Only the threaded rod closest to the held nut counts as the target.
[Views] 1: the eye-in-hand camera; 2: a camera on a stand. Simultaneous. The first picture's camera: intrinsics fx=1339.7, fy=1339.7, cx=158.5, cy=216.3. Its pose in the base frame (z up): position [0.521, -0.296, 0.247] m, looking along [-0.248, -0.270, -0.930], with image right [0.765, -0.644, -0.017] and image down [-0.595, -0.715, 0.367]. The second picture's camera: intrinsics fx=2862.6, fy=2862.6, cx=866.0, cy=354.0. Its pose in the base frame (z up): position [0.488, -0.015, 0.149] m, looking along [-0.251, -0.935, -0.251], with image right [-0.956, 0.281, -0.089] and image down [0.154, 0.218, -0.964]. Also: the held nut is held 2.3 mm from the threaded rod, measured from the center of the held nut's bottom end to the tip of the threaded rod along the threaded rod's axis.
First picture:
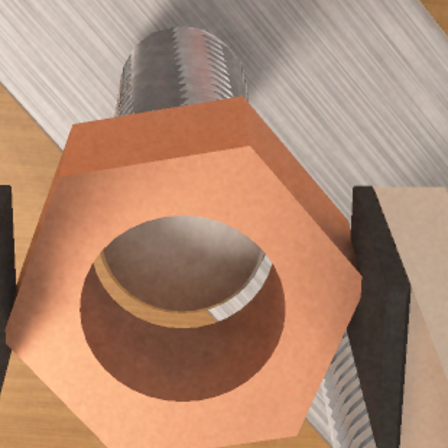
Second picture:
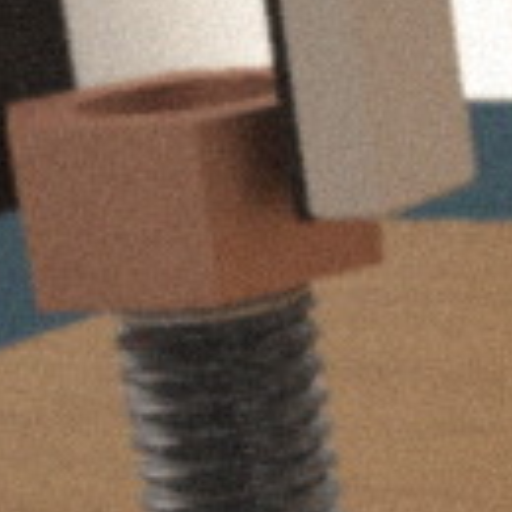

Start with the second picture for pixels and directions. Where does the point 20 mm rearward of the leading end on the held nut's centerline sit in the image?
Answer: [182, 98]

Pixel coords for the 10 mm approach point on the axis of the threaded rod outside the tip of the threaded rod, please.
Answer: [198, 204]

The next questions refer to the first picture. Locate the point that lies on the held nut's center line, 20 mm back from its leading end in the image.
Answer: [182, 309]

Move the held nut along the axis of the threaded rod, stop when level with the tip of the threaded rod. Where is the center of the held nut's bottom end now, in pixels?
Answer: [182, 238]

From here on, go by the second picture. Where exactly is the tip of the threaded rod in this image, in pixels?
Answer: [211, 288]

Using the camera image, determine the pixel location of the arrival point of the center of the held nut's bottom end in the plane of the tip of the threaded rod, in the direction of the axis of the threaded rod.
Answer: [210, 288]

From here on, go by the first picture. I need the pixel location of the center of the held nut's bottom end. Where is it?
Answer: [182, 245]

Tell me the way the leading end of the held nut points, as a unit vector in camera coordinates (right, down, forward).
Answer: [0.02, -0.37, 0.93]

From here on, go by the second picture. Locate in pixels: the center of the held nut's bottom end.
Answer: [207, 268]

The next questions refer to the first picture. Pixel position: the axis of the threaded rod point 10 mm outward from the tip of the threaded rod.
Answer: [181, 268]

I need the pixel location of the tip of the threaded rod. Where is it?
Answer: [182, 238]

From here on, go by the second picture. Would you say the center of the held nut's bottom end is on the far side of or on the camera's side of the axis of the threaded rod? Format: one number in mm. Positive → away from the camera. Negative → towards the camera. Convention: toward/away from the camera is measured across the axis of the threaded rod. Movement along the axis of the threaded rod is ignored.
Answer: 0.0
